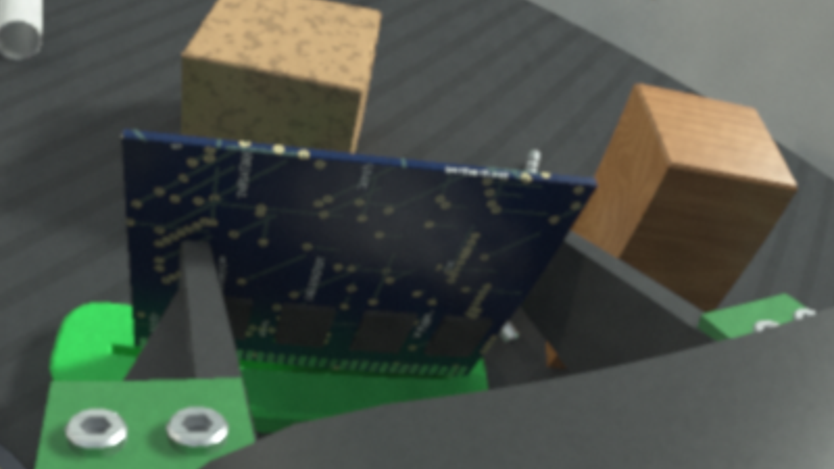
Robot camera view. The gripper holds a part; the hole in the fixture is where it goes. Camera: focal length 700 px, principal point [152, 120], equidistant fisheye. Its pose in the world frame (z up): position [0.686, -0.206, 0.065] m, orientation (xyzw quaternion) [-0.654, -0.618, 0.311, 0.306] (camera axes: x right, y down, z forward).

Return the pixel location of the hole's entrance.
[281, 365]
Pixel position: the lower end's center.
[305, 362]
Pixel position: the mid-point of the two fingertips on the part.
[369, 263]
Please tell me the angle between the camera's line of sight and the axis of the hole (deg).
32
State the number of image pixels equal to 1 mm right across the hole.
5.2
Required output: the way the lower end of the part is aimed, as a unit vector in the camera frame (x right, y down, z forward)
[0.01, 0.73, 0.69]
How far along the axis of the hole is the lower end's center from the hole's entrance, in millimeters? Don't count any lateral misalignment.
1.3 mm
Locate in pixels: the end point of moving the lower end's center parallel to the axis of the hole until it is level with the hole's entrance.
[304, 366]
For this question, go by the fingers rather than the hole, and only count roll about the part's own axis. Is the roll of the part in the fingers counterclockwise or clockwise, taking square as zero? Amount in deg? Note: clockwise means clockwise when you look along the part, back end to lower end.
10° clockwise
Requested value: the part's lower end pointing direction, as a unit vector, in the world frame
[-0.09, -0.02, -1.00]
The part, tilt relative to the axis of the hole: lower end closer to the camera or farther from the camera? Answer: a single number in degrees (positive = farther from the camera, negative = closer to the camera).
5
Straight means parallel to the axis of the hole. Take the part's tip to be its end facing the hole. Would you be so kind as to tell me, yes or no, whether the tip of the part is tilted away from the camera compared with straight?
Yes
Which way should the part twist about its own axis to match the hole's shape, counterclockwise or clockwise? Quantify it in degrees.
0°
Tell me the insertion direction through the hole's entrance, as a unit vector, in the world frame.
[0.00, 0.00, -1.00]
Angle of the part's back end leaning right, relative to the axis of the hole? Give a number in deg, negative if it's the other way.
3
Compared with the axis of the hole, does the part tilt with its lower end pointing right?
No
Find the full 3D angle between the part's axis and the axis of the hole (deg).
5
